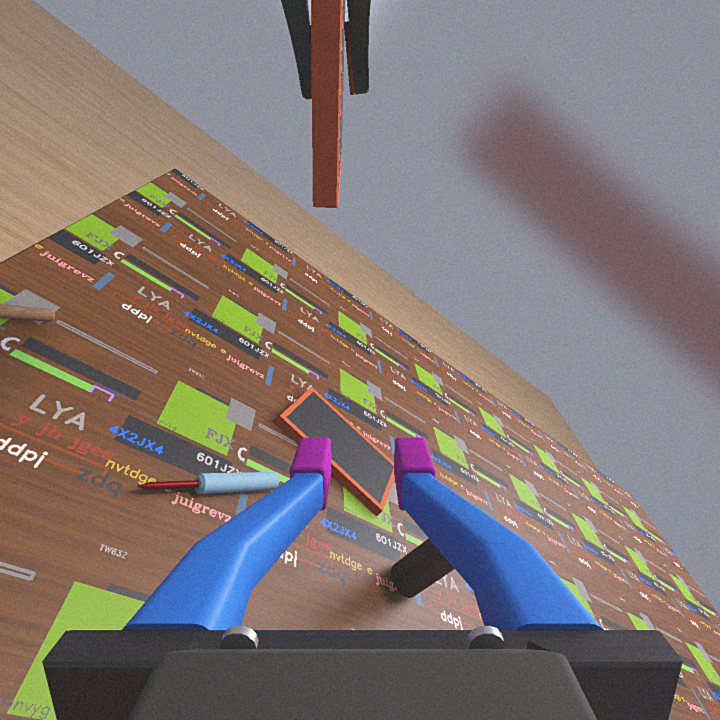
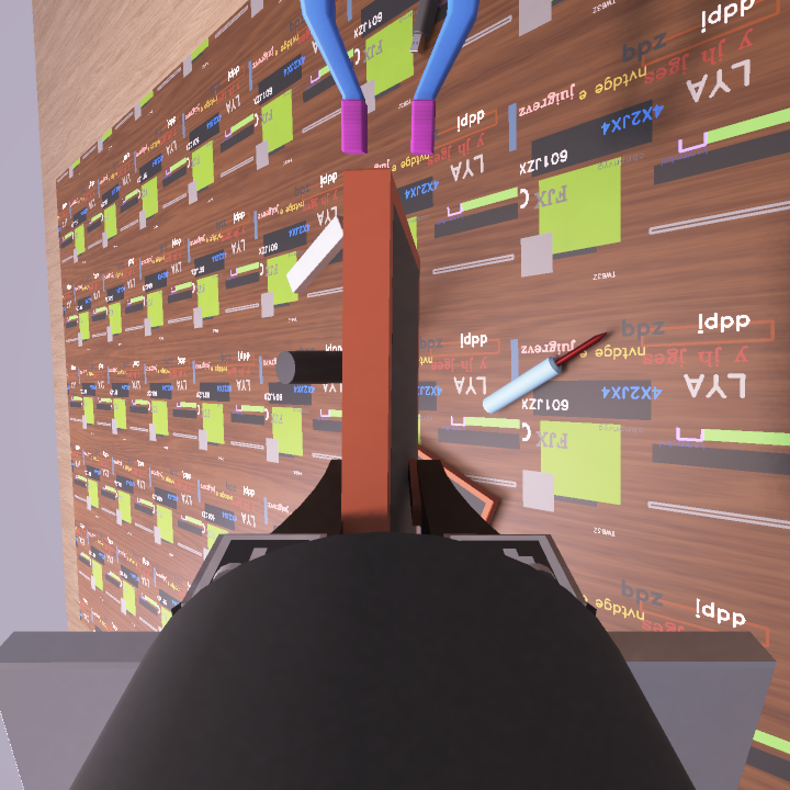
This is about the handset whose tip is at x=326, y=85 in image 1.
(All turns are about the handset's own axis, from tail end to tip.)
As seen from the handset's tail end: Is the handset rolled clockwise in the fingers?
no
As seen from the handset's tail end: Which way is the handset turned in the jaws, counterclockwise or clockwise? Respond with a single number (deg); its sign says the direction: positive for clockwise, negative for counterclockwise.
-8
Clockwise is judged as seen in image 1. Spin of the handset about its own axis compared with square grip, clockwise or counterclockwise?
clockwise
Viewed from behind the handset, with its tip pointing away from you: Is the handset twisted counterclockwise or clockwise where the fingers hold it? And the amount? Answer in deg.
counterclockwise, 8°
